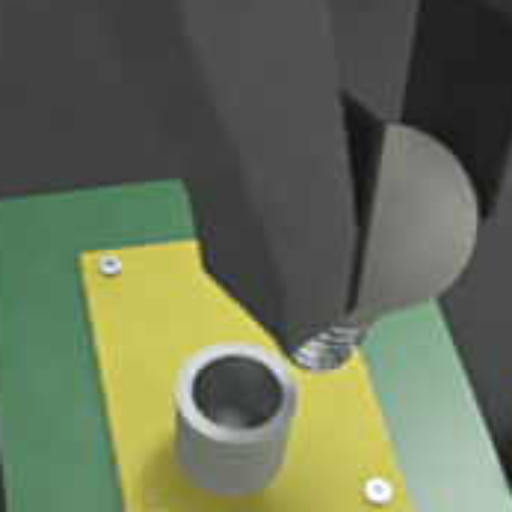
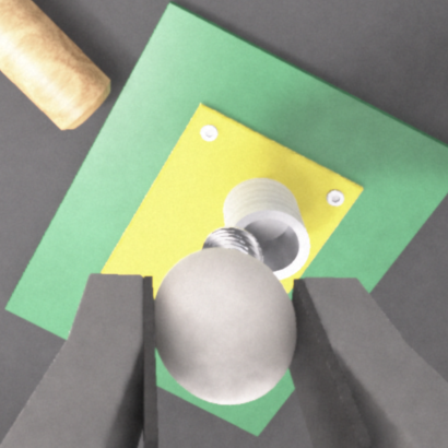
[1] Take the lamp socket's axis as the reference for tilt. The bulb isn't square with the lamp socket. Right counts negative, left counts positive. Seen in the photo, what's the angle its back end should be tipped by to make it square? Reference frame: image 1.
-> 13°
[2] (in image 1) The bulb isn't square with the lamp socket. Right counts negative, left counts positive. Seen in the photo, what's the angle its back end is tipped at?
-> -13°
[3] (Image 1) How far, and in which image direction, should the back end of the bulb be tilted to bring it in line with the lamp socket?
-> 13° to the left
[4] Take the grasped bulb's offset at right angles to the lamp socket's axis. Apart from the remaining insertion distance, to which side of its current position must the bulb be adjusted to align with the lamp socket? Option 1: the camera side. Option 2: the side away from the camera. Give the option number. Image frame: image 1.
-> 1
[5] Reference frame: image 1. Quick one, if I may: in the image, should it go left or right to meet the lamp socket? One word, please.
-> left
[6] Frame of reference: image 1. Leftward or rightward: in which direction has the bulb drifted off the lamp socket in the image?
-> Rightward
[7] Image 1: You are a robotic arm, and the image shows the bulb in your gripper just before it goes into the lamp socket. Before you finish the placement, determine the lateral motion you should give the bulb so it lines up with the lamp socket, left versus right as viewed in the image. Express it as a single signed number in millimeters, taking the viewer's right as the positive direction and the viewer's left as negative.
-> -10.3 mm
